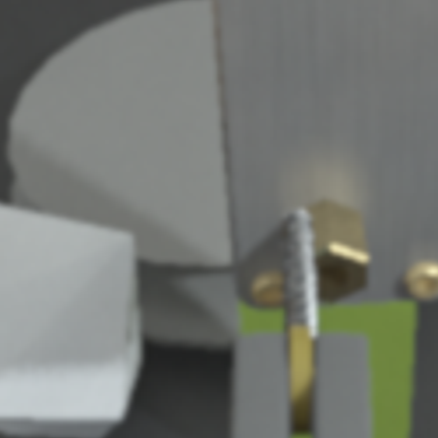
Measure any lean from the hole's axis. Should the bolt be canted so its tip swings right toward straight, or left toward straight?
Left

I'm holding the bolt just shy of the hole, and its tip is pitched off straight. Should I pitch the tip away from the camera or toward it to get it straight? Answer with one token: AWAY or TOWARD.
TOWARD

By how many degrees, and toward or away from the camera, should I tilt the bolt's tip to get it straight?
3 degrees, toward the camera.

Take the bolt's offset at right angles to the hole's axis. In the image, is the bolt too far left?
Yes

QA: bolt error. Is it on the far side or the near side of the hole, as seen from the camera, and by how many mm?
Near side, 11 mm

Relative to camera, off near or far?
Near

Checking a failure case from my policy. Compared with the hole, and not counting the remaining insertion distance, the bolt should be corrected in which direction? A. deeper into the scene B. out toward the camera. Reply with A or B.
A
